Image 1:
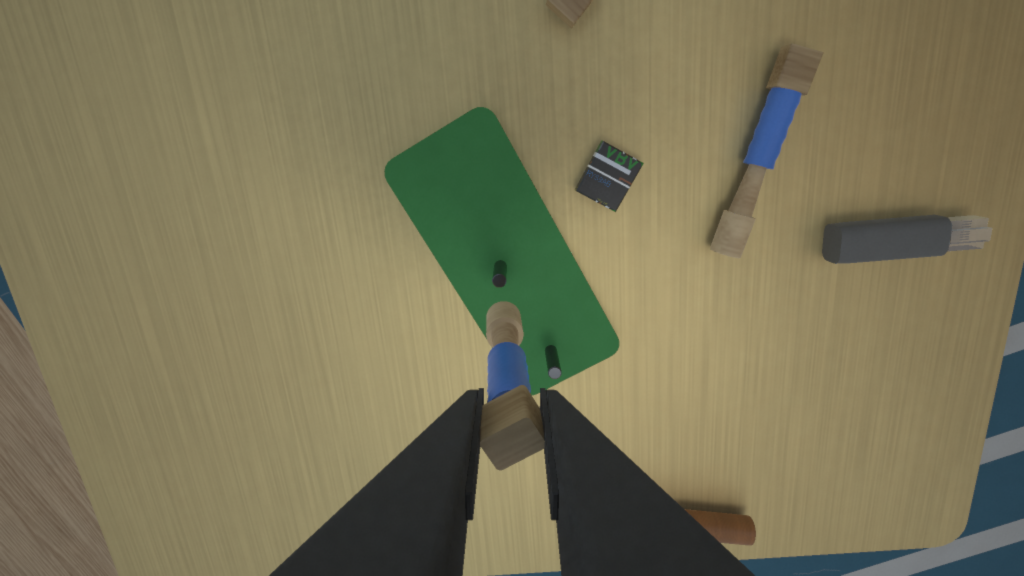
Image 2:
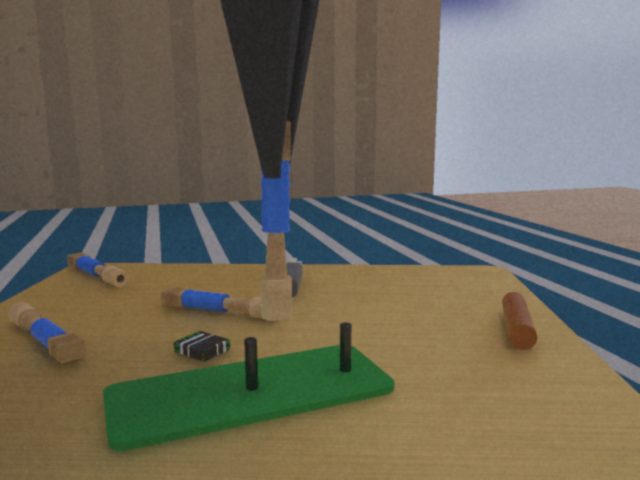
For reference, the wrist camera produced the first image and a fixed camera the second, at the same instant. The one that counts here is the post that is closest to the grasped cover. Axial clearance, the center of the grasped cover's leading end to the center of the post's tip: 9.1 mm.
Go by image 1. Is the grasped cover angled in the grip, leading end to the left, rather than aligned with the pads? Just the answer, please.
Yes
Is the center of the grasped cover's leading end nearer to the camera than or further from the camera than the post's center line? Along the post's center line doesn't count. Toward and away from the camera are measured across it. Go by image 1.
Further
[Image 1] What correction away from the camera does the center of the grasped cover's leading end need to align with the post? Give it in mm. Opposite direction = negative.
-10.1
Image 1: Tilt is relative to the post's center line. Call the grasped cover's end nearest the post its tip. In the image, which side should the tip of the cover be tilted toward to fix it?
Right
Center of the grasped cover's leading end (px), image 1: [503, 317]
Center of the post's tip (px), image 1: [499, 281]
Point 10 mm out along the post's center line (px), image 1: [498, 289]
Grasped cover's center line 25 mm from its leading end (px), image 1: [505, 346]
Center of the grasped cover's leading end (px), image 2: [276, 316]
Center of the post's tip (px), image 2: [250, 339]
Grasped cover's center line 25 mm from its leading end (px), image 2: [275, 253]
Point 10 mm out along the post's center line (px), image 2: [249, 314]
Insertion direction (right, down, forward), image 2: [0.01, 0.97, 0.23]
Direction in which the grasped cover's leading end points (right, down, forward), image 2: [-0.01, 0.98, 0.19]
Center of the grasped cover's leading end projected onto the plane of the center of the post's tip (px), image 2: [276, 338]
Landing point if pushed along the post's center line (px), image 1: [503, 308]
